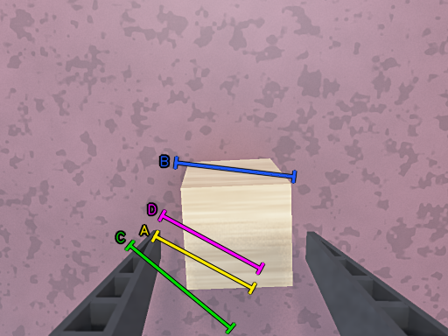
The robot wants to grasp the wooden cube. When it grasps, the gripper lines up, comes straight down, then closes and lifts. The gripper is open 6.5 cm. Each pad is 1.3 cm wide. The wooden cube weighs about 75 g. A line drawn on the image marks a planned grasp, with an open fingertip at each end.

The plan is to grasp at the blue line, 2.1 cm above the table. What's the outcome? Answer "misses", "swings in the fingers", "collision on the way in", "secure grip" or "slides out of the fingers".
secure grip
